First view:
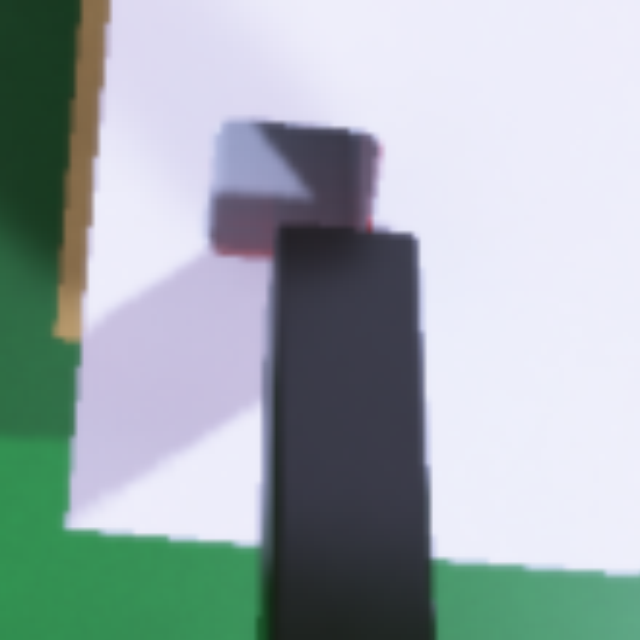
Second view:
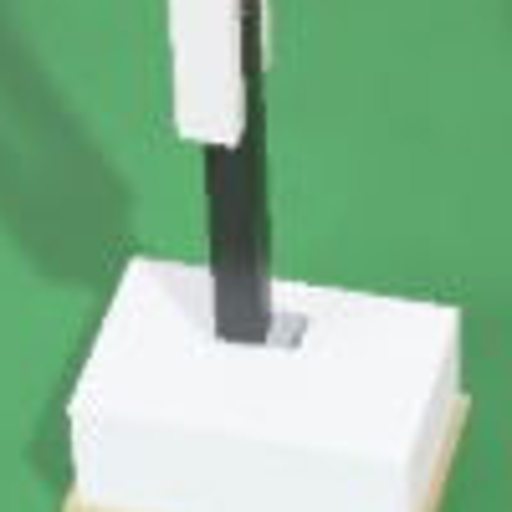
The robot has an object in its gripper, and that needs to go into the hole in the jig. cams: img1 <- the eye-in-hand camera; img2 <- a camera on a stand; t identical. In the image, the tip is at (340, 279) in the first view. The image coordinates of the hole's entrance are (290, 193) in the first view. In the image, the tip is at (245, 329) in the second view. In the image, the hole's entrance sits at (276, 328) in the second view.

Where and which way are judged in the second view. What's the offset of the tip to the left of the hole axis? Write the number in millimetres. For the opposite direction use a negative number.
5
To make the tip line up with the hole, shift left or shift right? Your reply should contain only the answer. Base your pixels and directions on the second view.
Right
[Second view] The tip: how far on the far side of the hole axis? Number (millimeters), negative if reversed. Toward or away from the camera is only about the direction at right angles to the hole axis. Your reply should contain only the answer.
-2
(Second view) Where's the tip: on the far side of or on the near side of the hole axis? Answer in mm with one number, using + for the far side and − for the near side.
-2
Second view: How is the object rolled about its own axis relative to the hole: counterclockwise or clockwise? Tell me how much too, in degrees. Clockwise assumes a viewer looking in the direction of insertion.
0°
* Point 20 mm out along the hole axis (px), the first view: (288, 414)
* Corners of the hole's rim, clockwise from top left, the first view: (218, 120), (380, 135), (360, 263), (203, 249)
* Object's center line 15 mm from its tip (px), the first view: (342, 446)
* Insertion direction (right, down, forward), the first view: [-0.01, -0.60, 0.80]
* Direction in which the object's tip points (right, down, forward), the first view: [-0.01, -0.60, 0.80]
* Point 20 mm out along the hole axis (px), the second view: (273, 237)
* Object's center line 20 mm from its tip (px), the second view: (240, 238)
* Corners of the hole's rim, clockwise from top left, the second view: (256, 305), (311, 313), (297, 351), (242, 342)
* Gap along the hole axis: 2 mm
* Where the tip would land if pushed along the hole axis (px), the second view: (245, 337)
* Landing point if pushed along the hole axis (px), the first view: (340, 259)
